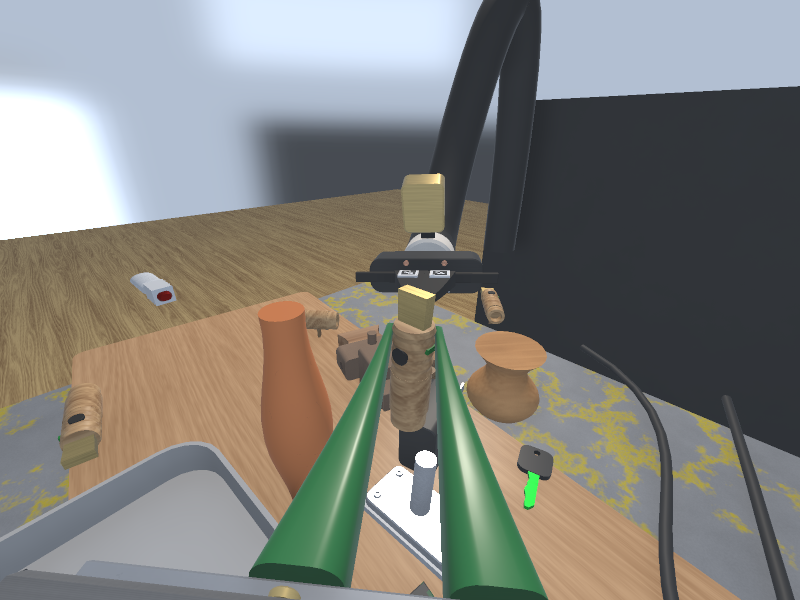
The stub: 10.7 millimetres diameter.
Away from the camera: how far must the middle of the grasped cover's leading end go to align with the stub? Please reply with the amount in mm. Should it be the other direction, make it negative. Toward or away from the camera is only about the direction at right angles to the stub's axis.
-3
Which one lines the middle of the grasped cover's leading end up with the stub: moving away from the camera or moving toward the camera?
Toward
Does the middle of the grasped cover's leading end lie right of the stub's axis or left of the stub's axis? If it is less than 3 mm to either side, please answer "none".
Left
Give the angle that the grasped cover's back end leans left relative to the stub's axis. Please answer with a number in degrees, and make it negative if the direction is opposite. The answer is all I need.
1
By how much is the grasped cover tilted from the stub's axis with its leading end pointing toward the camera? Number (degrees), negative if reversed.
-4
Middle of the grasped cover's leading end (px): (408, 418)
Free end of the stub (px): (426, 459)
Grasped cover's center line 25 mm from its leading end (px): (410, 376)
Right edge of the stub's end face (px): (437, 460)
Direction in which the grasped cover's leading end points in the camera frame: [-0.04, 0.90, 0.43]
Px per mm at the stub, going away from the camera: 1.6
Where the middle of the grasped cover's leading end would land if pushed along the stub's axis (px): (404, 451)
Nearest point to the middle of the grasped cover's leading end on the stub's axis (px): (430, 426)
